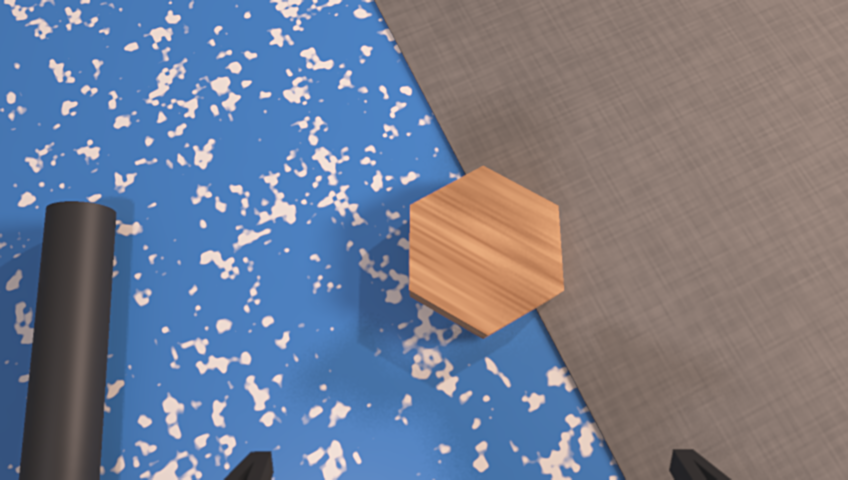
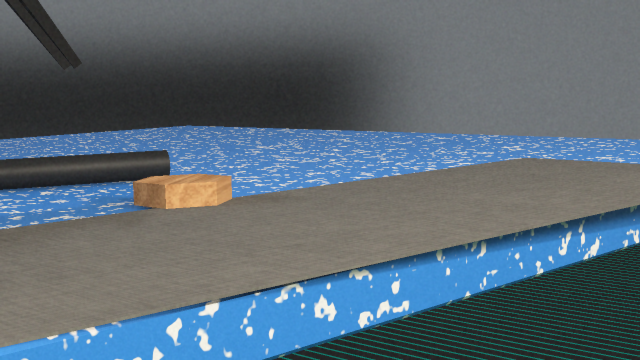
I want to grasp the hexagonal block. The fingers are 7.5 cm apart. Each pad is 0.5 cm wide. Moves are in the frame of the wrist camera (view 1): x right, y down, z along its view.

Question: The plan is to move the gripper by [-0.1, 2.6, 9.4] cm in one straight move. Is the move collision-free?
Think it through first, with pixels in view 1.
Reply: Path of the gripper's tip: [472, 460] to [447, 427]
Height above the table: 8.2 cm to -1.5 cm
After 8.1 cm, a finger hits the table at [569, 436].
Answer: No
